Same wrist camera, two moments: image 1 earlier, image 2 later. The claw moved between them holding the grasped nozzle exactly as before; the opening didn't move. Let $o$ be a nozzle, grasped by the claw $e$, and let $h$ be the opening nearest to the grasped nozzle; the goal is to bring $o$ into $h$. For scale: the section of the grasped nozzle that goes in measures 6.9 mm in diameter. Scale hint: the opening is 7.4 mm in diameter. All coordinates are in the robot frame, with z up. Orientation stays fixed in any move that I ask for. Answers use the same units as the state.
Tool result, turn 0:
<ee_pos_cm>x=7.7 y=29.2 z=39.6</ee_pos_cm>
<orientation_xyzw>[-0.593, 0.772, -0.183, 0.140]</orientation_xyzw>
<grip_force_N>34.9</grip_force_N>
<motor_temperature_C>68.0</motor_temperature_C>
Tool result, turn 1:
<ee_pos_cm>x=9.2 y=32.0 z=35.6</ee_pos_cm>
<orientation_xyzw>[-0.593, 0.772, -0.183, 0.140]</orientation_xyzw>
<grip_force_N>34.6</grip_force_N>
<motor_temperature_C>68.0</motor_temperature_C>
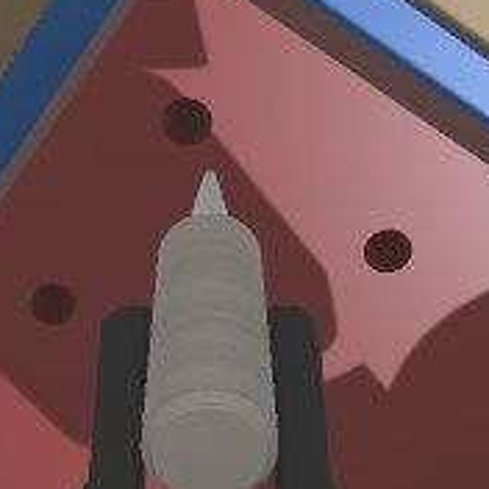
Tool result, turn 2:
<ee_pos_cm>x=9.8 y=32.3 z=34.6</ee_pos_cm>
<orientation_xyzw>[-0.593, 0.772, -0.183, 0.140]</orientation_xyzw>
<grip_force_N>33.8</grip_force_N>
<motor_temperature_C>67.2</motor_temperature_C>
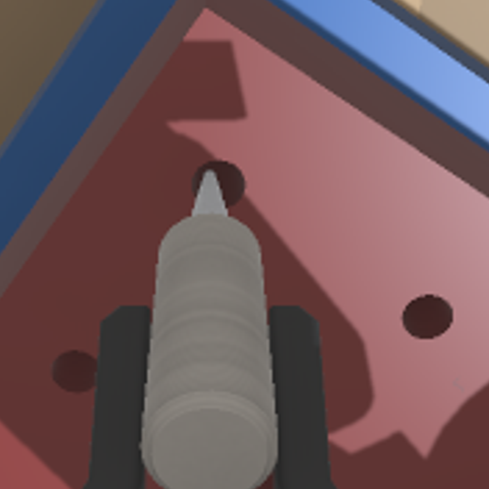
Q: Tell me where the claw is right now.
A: x=9.8 y=32.3 z=34.6
